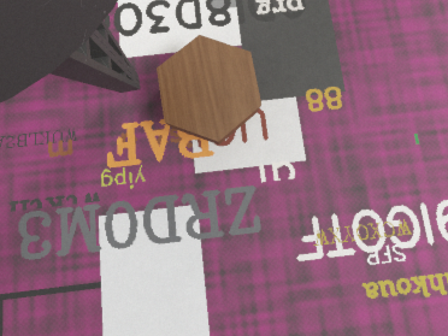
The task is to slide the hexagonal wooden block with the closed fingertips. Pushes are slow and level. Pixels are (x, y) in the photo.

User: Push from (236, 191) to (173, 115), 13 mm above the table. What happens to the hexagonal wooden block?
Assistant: It slides, and turns clockwise by about 20° (seen from above).
